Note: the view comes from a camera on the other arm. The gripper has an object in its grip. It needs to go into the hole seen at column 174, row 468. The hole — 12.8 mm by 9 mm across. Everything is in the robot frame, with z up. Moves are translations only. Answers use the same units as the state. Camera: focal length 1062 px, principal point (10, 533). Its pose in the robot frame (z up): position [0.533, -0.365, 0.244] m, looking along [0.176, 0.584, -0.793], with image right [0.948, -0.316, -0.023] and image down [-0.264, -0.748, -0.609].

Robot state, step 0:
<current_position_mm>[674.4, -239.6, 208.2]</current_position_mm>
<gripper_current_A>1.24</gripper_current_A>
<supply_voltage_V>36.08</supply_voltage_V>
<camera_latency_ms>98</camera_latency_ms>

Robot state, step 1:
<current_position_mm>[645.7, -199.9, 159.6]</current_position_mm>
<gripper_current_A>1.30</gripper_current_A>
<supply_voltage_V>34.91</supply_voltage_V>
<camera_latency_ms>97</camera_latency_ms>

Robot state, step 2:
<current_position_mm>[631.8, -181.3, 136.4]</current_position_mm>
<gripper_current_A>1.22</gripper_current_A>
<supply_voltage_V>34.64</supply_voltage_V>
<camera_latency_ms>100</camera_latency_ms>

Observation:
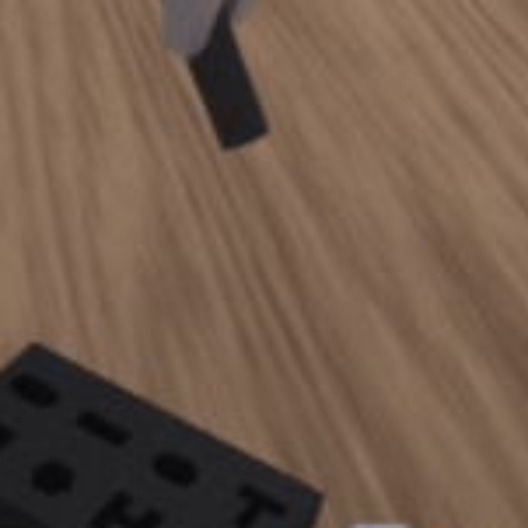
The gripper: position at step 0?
[674.4, -239.6, 208.2]
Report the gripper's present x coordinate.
631.8
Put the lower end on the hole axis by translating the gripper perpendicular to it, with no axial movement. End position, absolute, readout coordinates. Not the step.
[622.6, -188.7, 136.4]
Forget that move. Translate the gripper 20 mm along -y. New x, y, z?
[631.8, -201.3, 136.4]
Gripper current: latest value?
1.22 A
